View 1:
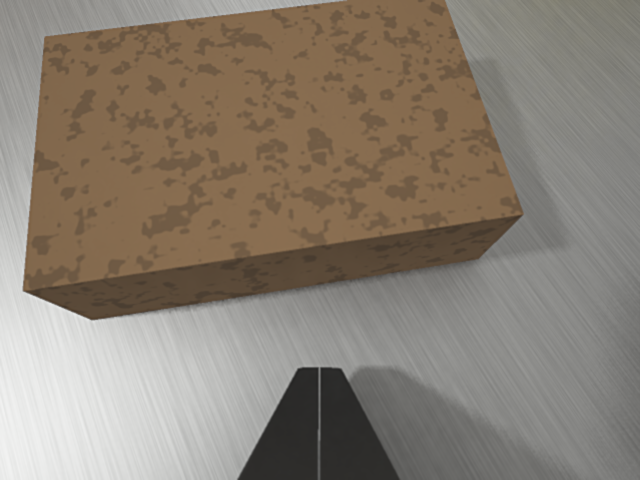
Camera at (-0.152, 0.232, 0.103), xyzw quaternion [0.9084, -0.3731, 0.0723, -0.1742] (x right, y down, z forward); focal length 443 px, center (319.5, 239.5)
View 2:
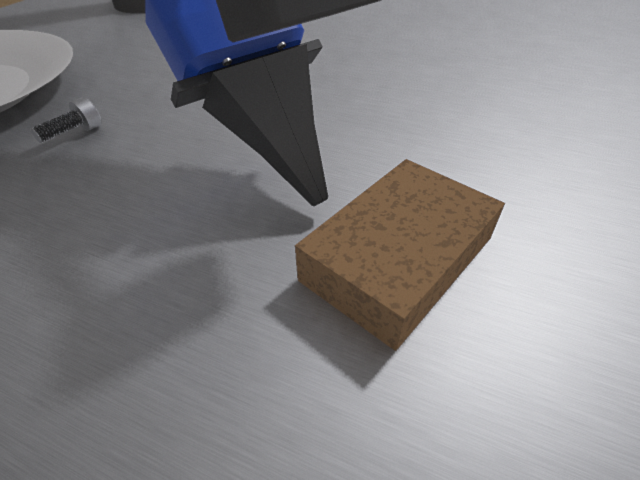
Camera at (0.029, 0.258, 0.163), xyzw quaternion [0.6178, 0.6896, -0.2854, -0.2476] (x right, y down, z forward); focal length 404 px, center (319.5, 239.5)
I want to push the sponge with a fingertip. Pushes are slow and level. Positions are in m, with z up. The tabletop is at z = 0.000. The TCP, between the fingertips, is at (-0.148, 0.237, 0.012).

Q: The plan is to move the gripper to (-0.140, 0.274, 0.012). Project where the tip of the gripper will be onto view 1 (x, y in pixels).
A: (228, 230)

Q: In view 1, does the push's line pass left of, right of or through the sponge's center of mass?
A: Left of it

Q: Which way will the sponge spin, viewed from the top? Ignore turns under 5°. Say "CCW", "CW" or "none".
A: CW

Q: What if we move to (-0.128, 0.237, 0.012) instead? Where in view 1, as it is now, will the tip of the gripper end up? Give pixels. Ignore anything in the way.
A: (387, 308)
